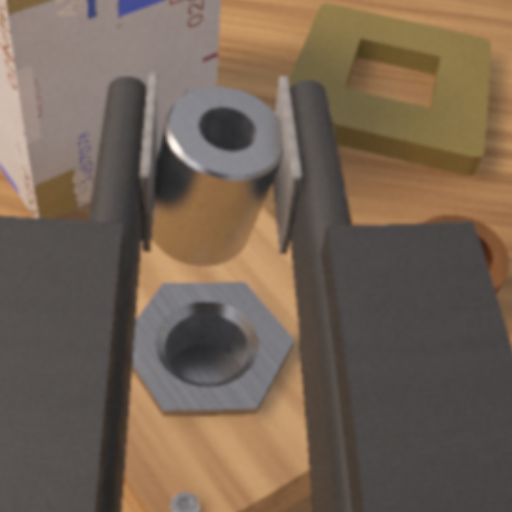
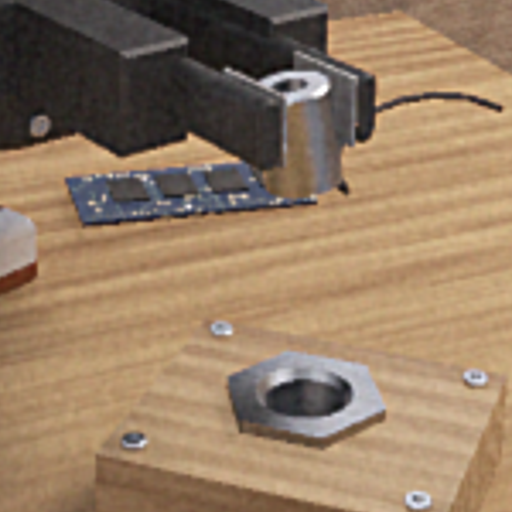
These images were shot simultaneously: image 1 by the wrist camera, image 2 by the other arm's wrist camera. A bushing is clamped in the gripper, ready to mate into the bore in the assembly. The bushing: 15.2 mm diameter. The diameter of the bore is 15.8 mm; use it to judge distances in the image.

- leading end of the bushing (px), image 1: x=198, y=220
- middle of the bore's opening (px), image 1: x=207, y=342
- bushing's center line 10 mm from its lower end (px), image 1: x=212, y=177
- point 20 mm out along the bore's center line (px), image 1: x=212, y=281
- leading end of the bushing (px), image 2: x=304, y=180
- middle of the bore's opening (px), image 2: x=304, y=392
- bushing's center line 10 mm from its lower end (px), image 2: x=297, y=133
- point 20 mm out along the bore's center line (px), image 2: x=307, y=301
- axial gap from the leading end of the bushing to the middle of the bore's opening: 0.0424 m
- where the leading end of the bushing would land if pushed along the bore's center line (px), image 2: x=299, y=375
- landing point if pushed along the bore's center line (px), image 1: x=190, y=367

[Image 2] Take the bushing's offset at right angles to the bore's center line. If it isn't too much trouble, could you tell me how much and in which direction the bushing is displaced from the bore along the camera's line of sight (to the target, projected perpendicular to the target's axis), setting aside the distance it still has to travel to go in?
6.2 mm away from the camera

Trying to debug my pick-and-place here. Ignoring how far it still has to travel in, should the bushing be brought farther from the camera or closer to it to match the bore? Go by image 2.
Closer

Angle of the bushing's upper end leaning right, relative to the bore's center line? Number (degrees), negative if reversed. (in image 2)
-10

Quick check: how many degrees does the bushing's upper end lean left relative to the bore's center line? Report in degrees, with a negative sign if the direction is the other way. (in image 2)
10
